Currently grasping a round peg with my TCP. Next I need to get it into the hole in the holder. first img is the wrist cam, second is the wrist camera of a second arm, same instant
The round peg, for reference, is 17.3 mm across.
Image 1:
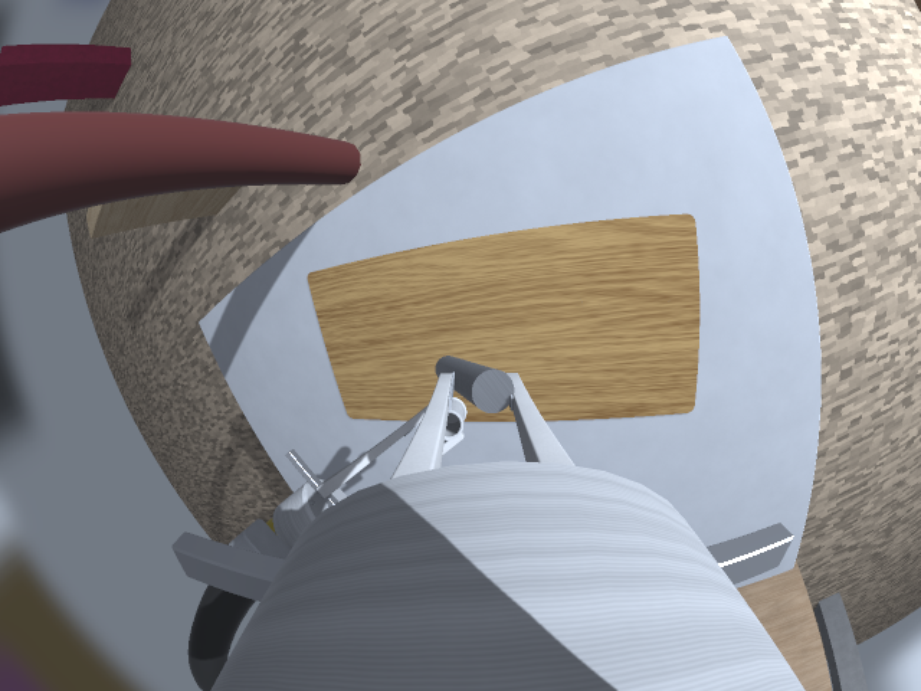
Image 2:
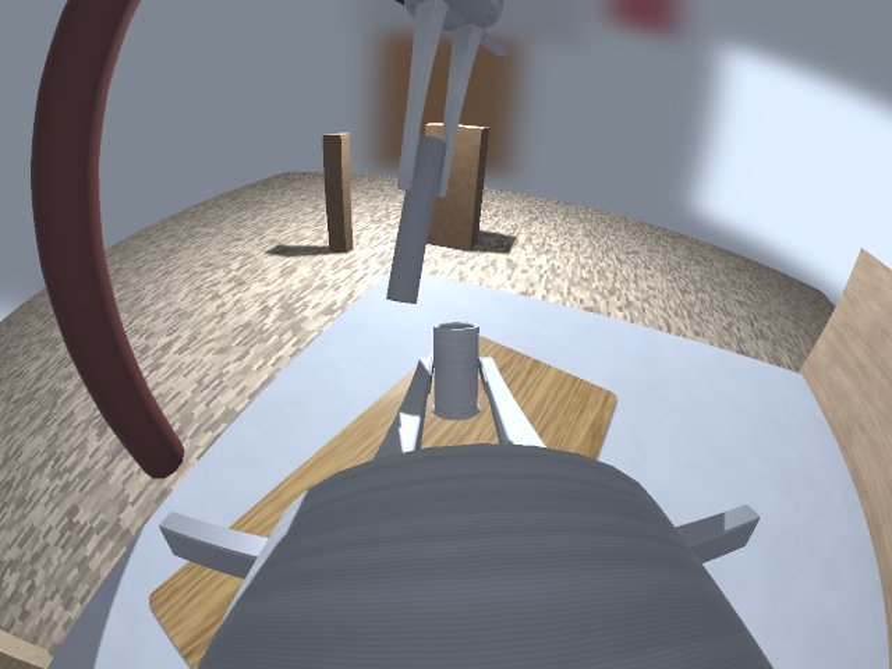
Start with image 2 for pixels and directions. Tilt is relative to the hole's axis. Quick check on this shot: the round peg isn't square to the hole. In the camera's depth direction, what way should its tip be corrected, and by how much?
Away from the camera, 10.2°
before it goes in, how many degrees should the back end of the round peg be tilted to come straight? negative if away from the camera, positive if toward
+10.2°
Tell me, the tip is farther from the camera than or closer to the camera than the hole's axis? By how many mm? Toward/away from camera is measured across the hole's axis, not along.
farther, 28.6 mm
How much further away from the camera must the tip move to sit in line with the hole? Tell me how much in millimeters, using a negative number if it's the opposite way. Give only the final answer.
-28.6
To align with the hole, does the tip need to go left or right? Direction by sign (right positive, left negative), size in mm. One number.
28.2
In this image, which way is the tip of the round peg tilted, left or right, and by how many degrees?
Left, 9.2 degrees
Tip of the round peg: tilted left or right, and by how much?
Left by 9.2°
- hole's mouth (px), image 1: (447, 425)
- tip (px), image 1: (448, 368)
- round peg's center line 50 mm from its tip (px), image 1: (465, 377)
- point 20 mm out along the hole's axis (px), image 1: (445, 432)
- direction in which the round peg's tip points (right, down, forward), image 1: [-0.22, -0.02, 0.98]
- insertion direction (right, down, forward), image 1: [0.02, -0.02, 1.00]
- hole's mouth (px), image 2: (456, 325)
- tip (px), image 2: (401, 301)
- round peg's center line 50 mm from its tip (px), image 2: (415, 216)
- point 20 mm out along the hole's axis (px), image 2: (456, 283)
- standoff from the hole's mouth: 9.1 mm
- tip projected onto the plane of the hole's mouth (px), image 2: (401, 317)
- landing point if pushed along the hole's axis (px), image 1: (449, 367)
